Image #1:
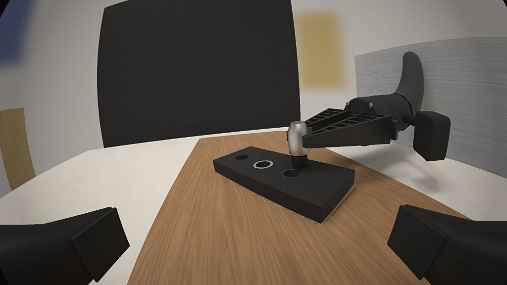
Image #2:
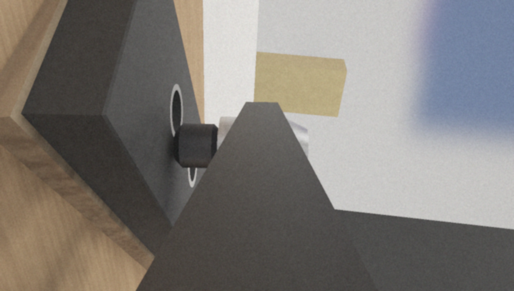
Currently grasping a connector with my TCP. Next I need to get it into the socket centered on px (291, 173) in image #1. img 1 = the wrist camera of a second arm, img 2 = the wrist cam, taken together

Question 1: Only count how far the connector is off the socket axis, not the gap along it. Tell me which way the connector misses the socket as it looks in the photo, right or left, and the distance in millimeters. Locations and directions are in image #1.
Right, 8 millimeters
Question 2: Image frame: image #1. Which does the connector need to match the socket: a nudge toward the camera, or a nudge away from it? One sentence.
It needs a nudge toward the camera.
